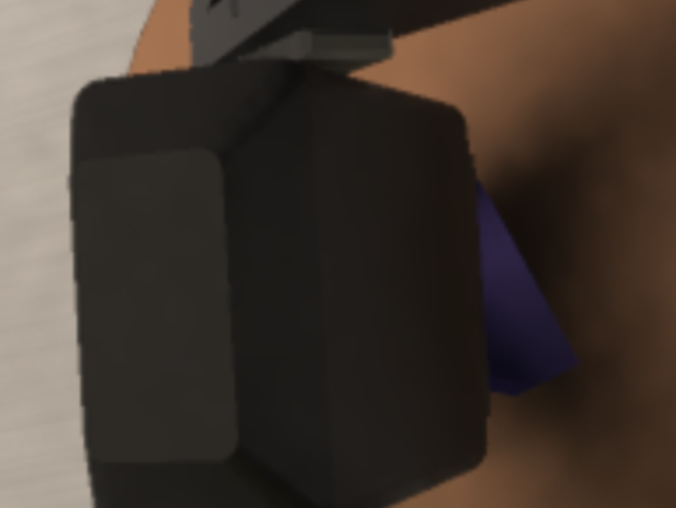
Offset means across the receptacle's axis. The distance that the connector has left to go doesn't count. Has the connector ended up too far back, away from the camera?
Yes

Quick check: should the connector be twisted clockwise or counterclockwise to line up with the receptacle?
counterclockwise

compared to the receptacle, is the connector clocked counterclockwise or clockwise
clockwise

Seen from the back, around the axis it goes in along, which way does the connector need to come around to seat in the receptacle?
Counterclockwise
